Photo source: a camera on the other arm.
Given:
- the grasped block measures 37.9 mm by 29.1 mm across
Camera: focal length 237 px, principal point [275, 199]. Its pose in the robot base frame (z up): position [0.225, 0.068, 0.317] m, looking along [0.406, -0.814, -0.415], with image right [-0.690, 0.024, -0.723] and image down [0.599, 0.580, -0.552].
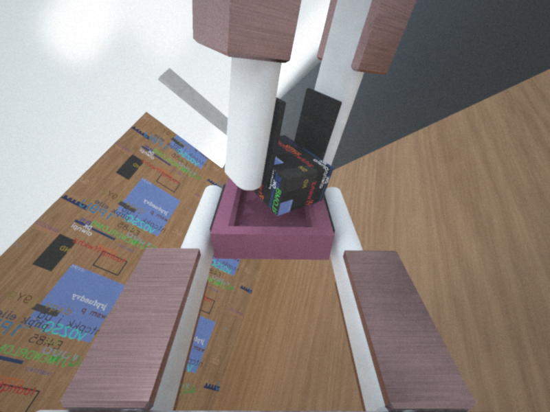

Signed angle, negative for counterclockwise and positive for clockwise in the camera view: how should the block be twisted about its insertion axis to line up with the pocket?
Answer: 36°
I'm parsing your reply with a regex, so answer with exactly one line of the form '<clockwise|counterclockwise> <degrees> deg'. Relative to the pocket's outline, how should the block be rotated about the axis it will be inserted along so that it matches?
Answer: clockwise 36 deg
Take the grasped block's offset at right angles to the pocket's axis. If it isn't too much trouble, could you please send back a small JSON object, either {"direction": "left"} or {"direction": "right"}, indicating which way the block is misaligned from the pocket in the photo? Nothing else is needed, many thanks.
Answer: {"direction": "right"}
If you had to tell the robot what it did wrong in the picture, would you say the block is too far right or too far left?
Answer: I'd say it's too far right.
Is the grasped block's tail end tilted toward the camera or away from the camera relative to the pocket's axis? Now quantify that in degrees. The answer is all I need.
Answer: toward, 1 deg
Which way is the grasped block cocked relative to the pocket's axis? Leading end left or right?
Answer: left
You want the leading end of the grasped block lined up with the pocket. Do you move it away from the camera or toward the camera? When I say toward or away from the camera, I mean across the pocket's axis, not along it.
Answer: toward
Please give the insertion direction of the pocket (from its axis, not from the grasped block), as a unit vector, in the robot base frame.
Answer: [0.74, 0.00, -0.68]
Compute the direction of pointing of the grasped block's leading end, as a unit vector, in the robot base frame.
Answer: [0.83, -0.02, -0.55]
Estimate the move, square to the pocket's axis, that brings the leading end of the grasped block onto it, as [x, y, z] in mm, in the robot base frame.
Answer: [1.6, 1.8, 1.8]
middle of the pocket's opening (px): [273, 195]
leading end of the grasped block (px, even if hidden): [277, 188]
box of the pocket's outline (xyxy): [233, 174, 312, 224]
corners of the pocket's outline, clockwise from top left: [243, 174], [303, 175], [312, 224], [233, 223]
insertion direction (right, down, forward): [-0.02, 0.81, 0.58]
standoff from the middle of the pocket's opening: 3.7 mm
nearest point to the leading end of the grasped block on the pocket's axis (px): [273, 189]
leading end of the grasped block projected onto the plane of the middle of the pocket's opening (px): [277, 193]
